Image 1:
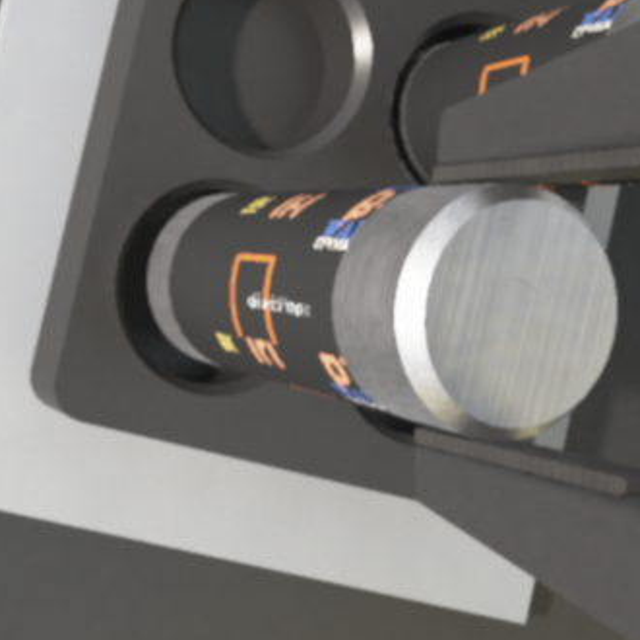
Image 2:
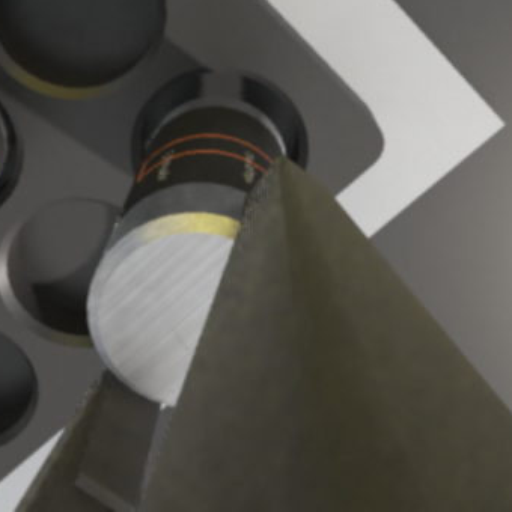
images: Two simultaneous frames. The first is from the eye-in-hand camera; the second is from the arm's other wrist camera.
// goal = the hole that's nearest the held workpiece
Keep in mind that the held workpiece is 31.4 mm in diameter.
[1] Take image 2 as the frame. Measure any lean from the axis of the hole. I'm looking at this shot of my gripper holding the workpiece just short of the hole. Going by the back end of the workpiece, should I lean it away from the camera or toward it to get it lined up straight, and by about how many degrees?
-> Away from the camera, 3°
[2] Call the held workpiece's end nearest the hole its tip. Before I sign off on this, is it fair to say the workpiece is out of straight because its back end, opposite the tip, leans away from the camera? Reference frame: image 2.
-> No
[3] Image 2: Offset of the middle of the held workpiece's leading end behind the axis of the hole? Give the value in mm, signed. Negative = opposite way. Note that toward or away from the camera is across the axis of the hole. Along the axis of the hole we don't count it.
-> +1.6
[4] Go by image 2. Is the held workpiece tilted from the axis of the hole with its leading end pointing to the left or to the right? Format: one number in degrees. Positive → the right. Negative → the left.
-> +2
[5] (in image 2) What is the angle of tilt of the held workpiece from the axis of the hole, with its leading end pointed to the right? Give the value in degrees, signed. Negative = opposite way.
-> +2
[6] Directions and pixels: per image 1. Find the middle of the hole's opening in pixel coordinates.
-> (218,287)
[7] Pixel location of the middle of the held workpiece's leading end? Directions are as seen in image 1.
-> (219,278)
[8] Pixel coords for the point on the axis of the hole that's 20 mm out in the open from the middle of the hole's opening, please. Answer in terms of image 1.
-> (276,291)
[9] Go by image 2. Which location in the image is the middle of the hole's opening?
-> (219,151)
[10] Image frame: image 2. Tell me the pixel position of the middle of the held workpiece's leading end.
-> (217,160)
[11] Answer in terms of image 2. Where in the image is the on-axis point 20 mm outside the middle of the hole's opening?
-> (217,189)
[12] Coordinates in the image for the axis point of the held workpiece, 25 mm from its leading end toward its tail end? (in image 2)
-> (211,203)
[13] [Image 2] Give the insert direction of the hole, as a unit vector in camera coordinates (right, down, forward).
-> [-0.03, -0.28, 0.96]
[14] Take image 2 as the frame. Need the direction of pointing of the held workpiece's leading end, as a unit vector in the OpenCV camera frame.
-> [-0.01, -0.23, 0.97]
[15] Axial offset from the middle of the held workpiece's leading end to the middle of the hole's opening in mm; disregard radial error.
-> 1.0 mm
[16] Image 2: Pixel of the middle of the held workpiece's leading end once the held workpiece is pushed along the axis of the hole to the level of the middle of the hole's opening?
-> (217,158)
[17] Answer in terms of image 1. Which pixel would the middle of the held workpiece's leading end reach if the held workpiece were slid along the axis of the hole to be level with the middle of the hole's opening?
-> (216,278)
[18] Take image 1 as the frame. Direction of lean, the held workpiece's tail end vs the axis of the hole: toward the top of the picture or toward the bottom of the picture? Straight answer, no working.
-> down
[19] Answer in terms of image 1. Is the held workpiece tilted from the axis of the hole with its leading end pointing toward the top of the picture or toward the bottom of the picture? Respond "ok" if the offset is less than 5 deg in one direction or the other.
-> ok
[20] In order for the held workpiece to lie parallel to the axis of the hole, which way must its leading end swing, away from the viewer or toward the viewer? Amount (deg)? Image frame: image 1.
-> 3 deg away
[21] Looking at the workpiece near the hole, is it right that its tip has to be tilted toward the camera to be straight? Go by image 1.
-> No
